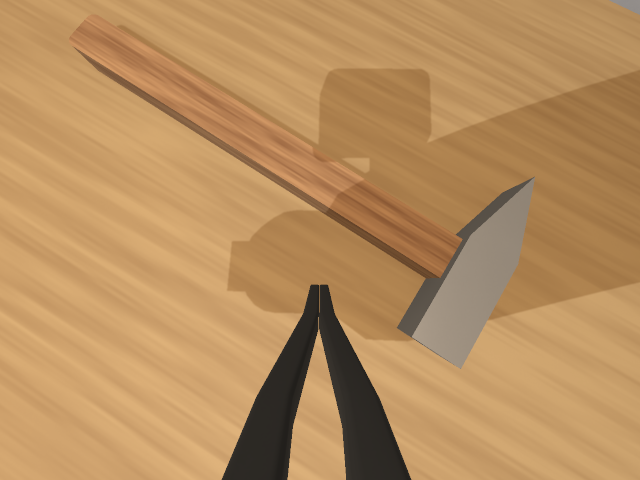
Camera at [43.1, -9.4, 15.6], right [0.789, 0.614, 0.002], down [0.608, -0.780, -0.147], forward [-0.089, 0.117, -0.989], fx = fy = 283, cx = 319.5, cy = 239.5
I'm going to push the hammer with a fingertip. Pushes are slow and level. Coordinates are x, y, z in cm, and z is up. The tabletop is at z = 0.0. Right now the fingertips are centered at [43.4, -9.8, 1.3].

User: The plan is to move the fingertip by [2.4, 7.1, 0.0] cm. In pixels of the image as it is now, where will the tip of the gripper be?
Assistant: [440, 211]

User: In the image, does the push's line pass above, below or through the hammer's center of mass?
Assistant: Above it

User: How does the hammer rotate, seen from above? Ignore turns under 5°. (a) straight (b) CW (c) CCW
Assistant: b

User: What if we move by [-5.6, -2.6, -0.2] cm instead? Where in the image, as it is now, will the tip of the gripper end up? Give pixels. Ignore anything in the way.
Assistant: [202, 265]

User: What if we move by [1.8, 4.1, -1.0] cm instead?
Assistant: [392, 252]

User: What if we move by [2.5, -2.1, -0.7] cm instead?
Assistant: [333, 356]
